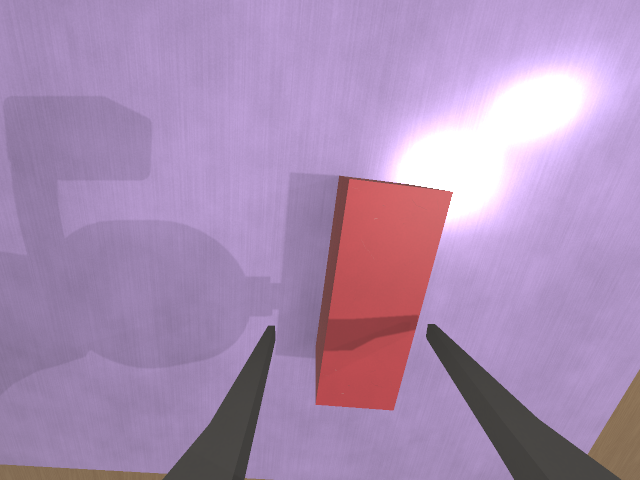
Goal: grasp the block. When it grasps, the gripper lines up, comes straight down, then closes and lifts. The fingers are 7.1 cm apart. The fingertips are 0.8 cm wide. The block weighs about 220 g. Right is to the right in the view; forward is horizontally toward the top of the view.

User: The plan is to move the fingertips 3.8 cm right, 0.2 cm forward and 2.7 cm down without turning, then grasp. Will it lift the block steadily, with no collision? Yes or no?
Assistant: No

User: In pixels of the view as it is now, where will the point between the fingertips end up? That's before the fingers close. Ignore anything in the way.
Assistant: (410, 296)

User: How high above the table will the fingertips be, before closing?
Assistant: 2.5 cm

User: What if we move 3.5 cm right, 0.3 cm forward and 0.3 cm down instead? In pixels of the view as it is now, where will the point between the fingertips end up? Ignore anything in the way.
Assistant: (422, 320)
